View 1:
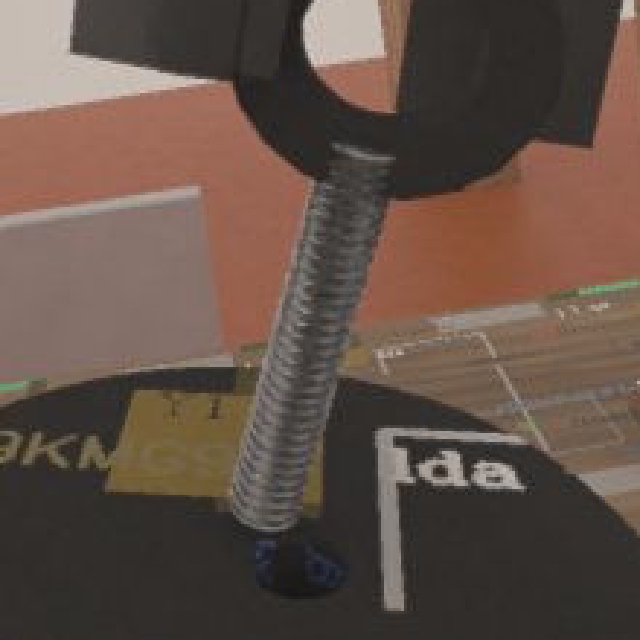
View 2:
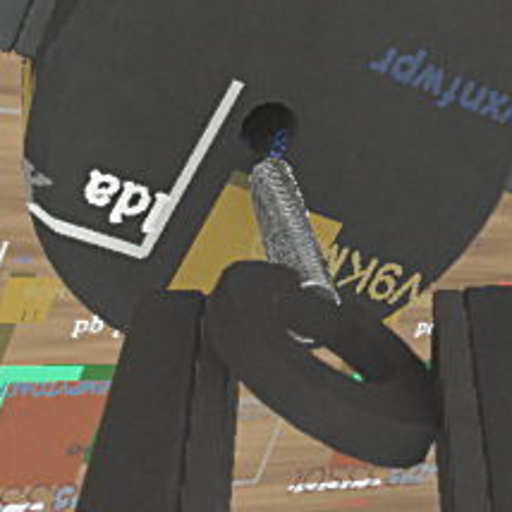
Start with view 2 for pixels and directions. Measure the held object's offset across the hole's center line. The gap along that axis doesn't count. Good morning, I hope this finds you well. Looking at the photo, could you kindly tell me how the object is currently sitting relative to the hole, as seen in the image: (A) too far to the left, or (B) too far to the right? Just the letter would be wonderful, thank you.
A
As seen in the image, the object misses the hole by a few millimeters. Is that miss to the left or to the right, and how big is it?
To the left, 1.7 mm
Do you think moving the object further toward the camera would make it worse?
No
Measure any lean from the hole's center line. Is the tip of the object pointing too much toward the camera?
No
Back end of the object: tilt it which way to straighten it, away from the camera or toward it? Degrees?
Away from the camera, 15°
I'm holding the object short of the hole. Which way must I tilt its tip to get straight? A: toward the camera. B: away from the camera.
A
